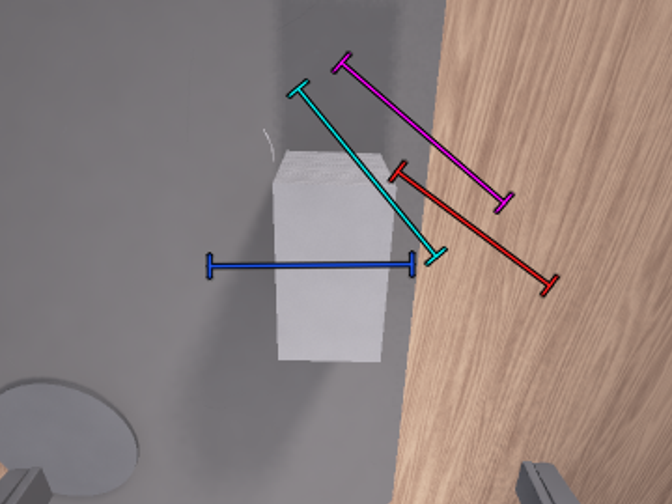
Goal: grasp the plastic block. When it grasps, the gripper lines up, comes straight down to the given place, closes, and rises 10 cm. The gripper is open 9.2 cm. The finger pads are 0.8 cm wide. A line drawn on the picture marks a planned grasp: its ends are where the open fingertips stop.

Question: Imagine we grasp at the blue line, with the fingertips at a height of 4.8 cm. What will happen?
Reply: It's held firmly, and lifts cleanly.
